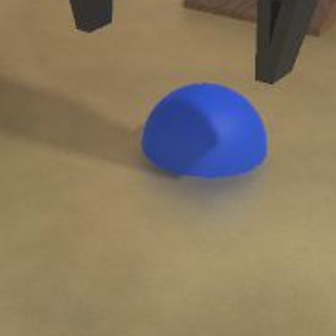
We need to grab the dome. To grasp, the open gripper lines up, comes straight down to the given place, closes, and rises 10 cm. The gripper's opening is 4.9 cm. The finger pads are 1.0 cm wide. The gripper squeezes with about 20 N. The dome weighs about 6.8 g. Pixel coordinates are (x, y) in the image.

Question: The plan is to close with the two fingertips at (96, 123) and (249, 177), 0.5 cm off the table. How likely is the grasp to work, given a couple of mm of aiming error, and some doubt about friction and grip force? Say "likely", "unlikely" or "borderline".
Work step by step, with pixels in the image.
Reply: Way in: clear.
The fingers overlap it by 0.8 cm from their tips.
They meet a corner or a slope.
That's too steep for friction to hold.
Answer: unlikely
